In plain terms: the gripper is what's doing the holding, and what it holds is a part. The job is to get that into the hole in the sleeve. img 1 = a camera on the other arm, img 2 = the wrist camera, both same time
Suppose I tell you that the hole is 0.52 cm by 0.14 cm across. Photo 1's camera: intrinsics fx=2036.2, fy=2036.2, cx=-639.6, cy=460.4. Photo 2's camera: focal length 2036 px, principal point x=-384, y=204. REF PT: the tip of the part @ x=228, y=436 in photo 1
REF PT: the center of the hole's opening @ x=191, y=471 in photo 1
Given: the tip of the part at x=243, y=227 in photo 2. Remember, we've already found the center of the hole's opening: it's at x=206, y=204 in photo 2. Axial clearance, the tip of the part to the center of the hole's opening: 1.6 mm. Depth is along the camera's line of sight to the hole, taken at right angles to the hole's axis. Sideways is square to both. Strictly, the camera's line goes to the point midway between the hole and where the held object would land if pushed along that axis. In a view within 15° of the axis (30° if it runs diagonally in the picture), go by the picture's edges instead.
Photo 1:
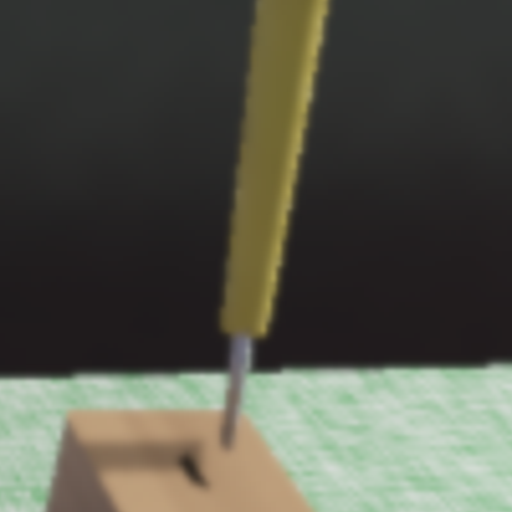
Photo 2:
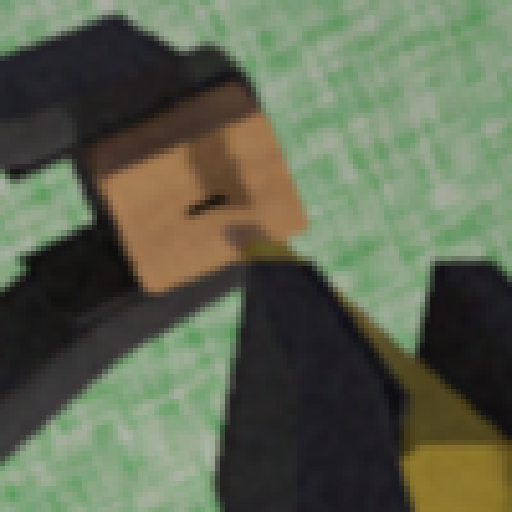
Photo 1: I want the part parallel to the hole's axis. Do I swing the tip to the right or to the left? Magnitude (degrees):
5 deg left
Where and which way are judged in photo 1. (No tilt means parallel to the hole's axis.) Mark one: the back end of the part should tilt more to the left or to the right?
right
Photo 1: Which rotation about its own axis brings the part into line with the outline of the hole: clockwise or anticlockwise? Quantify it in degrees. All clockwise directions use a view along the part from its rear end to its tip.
26 deg anticlockwise
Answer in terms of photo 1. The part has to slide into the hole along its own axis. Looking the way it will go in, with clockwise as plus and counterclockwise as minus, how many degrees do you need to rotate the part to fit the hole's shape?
-26°
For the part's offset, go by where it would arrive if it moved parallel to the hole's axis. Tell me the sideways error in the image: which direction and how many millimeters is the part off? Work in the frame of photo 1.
Right, 2.0 mm
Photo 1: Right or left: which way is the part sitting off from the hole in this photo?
right
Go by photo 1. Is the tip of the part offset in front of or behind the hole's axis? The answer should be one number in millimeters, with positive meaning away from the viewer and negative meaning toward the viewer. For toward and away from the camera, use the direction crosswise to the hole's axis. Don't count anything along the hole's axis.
3.9
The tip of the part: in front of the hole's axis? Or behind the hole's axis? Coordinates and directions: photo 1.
Behind
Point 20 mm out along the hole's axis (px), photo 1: x=250, y=246
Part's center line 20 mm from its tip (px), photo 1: x=261, y=212
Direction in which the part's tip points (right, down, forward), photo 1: [0.11, 0.84, 0.54]
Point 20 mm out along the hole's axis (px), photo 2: x=254, y=272
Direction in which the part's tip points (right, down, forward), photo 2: [0.07, -0.25, 0.97]
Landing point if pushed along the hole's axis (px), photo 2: x=239, y=222
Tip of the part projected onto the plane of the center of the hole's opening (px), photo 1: x=223, y=453
